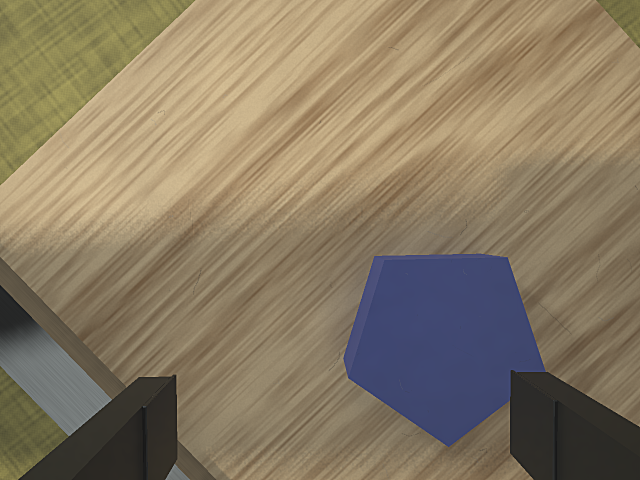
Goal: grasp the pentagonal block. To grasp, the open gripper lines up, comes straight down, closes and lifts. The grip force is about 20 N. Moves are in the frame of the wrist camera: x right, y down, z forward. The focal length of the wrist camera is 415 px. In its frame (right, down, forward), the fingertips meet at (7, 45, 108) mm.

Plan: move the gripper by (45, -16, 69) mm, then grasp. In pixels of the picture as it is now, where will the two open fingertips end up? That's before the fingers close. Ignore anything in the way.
(339, 309) and (541, 307)

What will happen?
It's held firmly, and lifts cleanly.

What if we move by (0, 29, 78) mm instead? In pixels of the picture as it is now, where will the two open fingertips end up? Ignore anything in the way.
(237, 407) and (430, 404)

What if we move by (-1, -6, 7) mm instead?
(181, 382) and (493, 378)
